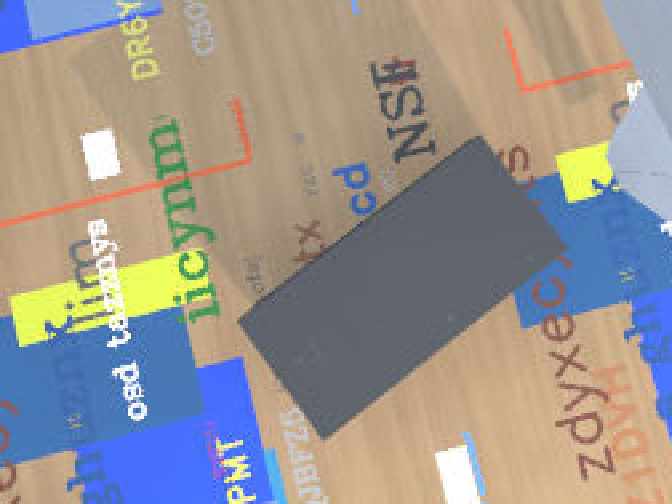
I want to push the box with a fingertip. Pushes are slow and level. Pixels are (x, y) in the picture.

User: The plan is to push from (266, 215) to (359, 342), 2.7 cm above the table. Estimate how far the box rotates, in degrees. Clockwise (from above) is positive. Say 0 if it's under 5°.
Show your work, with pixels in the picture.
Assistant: In the picture, it goes mostly down.
The center of mass is at (401, 277).
The push's line passes left of the center of mass.
Pushing down, left of the center of mass, turns it counterclockwise.
Answer: -39
